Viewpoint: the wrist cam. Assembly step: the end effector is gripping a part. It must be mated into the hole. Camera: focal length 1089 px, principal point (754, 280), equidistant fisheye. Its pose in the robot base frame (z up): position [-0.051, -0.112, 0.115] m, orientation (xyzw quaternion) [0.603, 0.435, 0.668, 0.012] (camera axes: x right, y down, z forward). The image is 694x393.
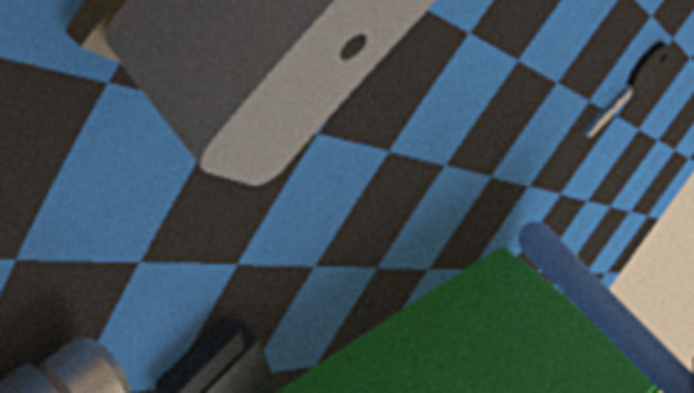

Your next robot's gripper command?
It's lined up and straight, so slide it straight in.
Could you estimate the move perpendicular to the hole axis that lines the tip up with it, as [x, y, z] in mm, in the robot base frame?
[0.0, 0.0, 0.0]
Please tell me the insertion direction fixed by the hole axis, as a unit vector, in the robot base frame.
[-0.08, 0.11, -0.99]
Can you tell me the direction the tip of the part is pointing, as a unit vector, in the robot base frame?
[-0.08, 0.10, -0.99]
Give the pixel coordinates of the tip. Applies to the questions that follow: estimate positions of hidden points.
(523, 227)
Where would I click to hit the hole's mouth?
(353, 47)
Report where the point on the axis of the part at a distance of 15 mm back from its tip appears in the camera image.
(603, 308)
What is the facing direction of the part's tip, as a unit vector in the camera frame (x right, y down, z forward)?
[-0.71, -0.70, 0.09]
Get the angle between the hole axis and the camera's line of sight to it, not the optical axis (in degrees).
60°
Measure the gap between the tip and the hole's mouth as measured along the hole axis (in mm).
36.7 mm
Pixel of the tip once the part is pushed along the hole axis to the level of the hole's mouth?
(353, 47)
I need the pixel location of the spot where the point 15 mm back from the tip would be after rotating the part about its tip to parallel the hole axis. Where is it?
(603, 308)
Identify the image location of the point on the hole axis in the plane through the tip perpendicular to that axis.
(523, 227)
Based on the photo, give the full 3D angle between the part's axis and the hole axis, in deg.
1°
